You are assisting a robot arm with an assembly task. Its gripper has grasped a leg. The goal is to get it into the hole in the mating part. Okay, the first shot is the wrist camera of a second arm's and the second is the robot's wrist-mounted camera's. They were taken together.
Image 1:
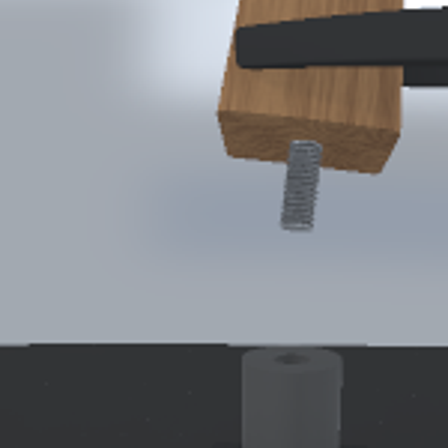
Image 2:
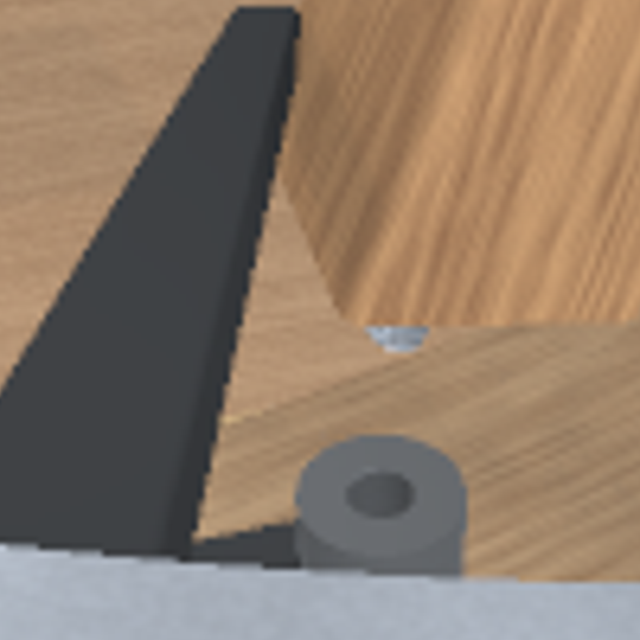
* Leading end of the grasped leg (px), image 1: (296, 228)
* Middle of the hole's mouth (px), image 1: (291, 358)
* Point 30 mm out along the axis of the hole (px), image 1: (293, 186)
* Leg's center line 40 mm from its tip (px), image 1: (320, 17)
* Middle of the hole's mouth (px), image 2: (380, 493)
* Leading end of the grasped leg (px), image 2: (393, 331)
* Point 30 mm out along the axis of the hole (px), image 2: (377, 271)
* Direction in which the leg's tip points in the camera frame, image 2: [-0.31, 0.85, 0.43]
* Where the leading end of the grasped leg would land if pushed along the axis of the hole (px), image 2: (395, 493)
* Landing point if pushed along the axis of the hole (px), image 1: (295, 356)
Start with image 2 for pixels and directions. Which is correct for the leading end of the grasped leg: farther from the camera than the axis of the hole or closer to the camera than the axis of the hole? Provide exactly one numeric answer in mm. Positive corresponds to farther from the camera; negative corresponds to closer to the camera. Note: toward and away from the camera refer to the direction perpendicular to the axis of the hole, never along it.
0
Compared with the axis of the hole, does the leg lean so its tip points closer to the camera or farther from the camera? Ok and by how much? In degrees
Farther, 1°
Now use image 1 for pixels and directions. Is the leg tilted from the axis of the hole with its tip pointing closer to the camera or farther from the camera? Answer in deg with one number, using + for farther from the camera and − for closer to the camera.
-17
